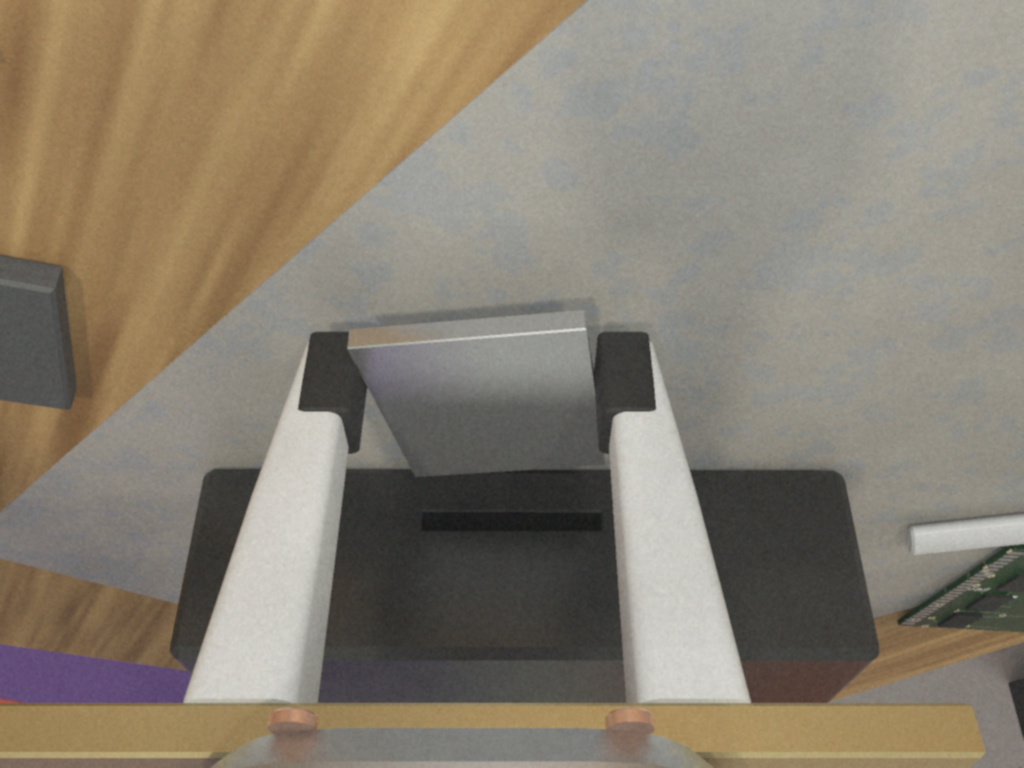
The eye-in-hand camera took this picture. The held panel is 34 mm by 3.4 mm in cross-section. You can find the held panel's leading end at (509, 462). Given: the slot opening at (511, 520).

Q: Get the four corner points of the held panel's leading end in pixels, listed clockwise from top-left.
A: (416, 460), (604, 448), (605, 465), (415, 477)
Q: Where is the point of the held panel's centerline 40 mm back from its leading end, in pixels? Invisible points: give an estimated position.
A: (468, 339)
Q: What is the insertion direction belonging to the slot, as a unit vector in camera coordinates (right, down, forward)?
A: [0.00, 0.54, 0.84]
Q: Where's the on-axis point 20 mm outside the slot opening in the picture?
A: (511, 472)
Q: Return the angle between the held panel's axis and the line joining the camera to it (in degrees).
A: 28 degrees
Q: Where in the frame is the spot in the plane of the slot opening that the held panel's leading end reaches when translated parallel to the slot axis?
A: (509, 504)
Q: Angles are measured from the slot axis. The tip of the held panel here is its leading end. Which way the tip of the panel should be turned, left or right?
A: It should be turned to the left.
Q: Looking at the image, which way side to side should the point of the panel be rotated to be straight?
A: Left
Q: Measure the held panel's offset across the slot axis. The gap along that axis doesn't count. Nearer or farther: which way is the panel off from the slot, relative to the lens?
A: Farther
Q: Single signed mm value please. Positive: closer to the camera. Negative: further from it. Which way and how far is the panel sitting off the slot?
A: -3.3
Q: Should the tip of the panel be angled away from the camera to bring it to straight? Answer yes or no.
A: no
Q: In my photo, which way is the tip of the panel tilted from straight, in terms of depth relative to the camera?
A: Away from the camera
